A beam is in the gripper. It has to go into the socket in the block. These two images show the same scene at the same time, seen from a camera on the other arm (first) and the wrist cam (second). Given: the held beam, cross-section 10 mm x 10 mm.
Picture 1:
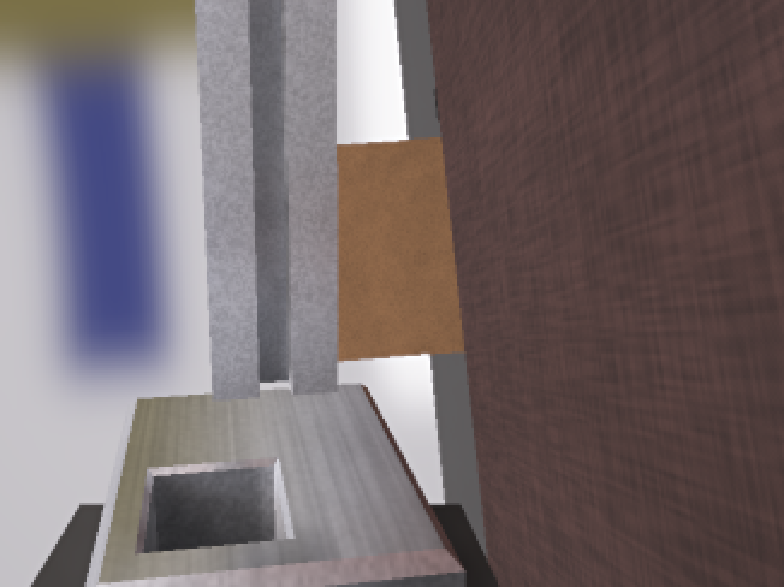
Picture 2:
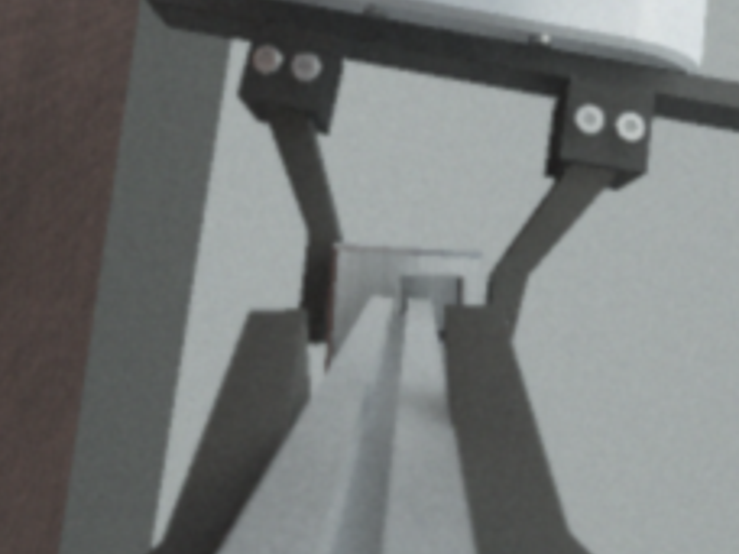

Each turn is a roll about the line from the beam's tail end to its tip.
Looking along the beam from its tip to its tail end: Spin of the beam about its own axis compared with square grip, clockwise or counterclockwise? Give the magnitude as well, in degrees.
4.1 deg counterclockwise
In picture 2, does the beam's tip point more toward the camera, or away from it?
Away
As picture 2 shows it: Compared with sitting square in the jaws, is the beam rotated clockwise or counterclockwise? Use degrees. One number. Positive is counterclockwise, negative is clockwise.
-4.1
